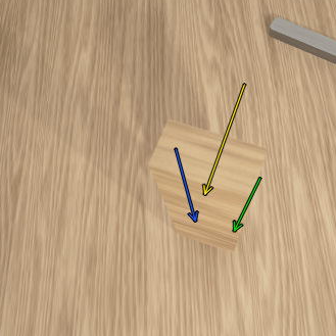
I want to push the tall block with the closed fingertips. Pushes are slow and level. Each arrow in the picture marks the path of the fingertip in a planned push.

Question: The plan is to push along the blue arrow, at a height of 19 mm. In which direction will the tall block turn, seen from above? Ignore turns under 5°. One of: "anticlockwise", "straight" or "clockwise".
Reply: anticlockwise
